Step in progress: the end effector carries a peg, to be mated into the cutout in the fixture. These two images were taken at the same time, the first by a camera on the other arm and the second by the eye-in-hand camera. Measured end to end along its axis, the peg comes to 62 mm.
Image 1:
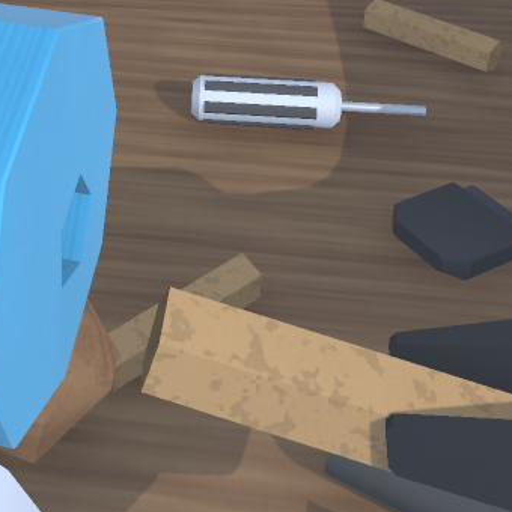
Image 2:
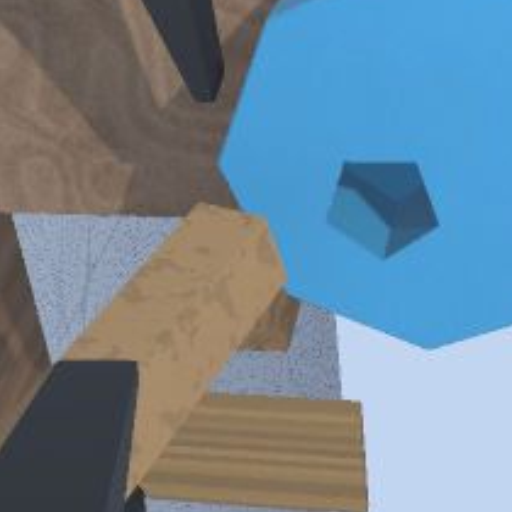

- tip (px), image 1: (154, 336)
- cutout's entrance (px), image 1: (75, 230)
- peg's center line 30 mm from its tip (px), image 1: (350, 399)
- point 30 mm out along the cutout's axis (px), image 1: (288, 270)
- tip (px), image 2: (234, 250)
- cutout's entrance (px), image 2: (381, 207)
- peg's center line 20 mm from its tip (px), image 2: (161, 340)
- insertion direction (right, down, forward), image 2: [0.20, -0.46, 0.86]
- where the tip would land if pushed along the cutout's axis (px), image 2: (253, 211)
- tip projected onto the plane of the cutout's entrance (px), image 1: (78, 320)
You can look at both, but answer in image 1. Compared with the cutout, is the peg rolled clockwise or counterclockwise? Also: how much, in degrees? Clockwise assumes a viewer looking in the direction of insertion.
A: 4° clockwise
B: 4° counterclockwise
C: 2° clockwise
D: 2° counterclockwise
A
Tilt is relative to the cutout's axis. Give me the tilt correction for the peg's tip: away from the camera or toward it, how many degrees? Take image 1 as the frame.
Away from the camera, 14°
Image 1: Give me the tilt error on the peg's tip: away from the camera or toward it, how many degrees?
Toward the camera, 14°
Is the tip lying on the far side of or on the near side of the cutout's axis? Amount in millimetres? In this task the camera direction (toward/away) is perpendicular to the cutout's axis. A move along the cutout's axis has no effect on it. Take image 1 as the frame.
far side, 13.1 mm
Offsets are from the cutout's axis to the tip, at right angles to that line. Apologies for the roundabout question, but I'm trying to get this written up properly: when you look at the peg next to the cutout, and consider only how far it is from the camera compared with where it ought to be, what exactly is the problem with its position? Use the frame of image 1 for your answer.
It's too far from the camera
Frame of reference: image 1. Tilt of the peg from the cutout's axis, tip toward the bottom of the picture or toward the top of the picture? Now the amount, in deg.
up, 6°
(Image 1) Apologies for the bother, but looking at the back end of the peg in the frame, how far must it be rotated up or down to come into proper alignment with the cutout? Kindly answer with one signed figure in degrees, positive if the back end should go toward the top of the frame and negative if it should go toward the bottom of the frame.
+6°
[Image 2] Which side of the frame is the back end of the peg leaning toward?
Left
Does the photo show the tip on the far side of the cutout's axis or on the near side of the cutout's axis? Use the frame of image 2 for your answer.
far side
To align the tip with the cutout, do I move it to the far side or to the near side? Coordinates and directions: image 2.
near side
